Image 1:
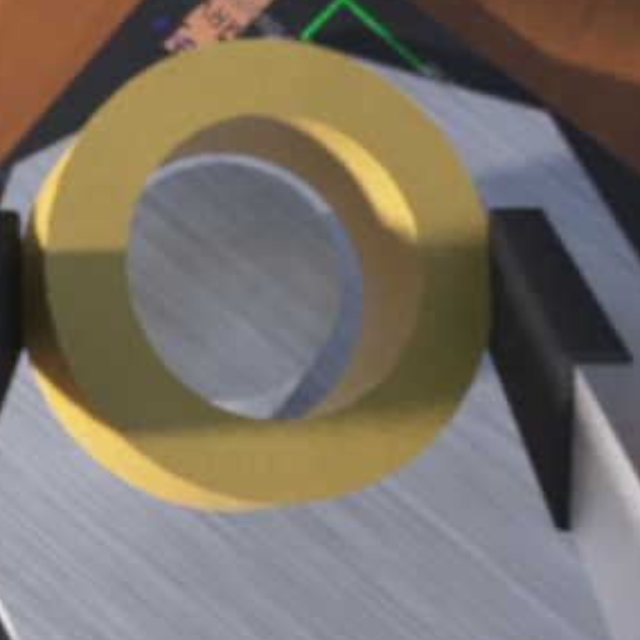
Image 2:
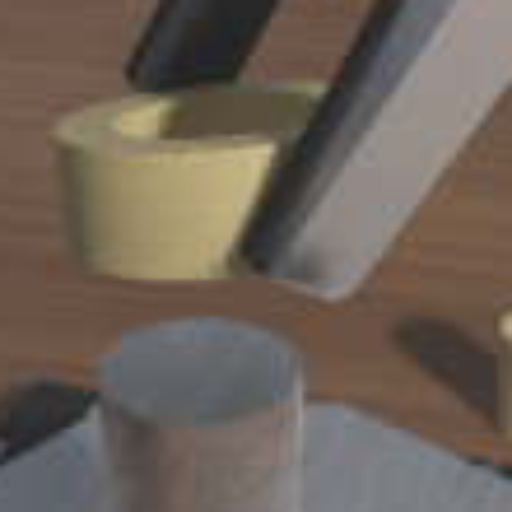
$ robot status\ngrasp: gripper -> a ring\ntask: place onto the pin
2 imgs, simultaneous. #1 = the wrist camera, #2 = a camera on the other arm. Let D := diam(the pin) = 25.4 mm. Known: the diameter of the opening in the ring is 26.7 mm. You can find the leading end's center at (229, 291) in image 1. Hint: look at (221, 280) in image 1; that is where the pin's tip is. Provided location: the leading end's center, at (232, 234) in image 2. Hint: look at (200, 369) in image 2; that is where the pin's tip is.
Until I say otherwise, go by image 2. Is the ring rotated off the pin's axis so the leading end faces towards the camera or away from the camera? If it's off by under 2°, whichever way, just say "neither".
towards

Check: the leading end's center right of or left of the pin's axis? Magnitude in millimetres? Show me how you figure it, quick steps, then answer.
Leading end at (232, 234), pin at (200, 369)
Gap along the axis ≈ 18.1 mm
Pushed straight on, it lands at (232, 362)
Its miss has a component of 31.9 px right
Scale that way ≈ 8.04 px/mm
Offset = 31.9 / 8.04 = 4.0 mm
=> right, 4.0 mm

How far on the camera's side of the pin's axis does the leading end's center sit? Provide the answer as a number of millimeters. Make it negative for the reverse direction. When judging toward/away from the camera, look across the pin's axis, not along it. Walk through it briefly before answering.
Leading end at (232, 234), pin at (200, 369)
Gap along the axis ≈ 18.1 mm
Pushed straight on, it lands at (232, 362)
Its miss has a component of 6.3 px away from the camera
Scale that way ≈ 4.18 px/mm
Offset = 6.3 / 4.18 = 1.5 mm
=> -1.5

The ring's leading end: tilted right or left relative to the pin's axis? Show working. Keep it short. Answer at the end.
Leading end at (232, 234)
10 mm back along its center line: (225, 154)
If it were straight, that would be at (231, 160)
The difference has a component of 6.6 px left
At about 8.33 px/mm, that's 6.6 / 8.33 = 0.8 mm
Its rear end leans asin(0.8 / 10) = 5° that way, so its leading end points right
=> right

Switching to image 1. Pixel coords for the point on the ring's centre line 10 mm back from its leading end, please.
(261, 273)

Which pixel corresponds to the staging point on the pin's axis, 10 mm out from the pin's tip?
(224, 262)

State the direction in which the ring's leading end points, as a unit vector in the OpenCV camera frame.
[-0.28, 0.25, 0.93]

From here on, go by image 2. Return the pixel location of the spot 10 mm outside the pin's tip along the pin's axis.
(199, 299)

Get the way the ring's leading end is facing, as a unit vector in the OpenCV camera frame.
[0.06, 0.98, 0.19]

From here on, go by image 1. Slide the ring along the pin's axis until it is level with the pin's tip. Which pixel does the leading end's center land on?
(223, 320)
